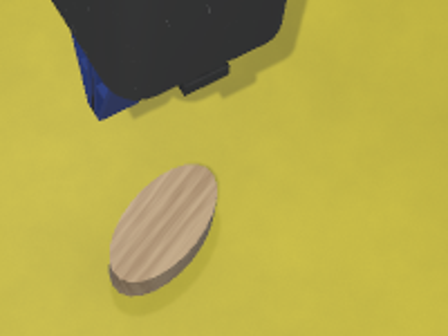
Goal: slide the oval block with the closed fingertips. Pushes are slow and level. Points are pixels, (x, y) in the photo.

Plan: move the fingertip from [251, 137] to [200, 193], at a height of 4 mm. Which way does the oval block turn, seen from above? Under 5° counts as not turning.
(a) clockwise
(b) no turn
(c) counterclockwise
b
